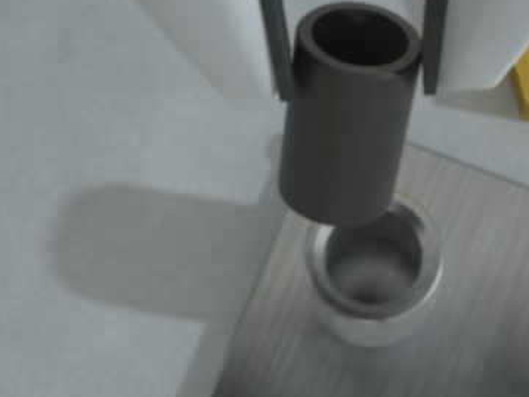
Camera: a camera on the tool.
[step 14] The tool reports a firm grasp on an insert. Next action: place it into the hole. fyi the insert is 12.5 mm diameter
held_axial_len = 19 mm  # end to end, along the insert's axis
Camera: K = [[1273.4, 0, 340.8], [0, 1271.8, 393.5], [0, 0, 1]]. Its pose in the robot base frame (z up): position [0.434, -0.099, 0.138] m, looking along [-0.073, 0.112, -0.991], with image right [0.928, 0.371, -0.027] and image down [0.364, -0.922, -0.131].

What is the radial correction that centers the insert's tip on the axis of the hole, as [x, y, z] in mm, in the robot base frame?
[3.9, 1.0, 0.0]
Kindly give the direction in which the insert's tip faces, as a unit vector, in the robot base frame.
[0.06, -0.55, -0.83]
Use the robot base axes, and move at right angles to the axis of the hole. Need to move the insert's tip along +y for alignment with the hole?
yes
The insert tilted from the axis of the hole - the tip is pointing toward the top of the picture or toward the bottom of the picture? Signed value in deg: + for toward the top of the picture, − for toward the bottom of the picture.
-32
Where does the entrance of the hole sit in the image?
(373, 254)
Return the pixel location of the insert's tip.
(335, 187)
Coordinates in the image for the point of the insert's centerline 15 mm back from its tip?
(354, 71)
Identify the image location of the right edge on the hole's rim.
(422, 253)
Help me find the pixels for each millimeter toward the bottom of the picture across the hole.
7.6
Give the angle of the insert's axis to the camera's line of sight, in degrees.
50 deg
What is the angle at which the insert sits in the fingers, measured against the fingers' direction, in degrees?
34 deg
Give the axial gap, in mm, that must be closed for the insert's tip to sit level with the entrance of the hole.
Unclear when looking along the axis: roughly 26 to 43 mm. A side view would help.
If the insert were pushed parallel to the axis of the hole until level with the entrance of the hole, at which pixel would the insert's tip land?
(342, 250)
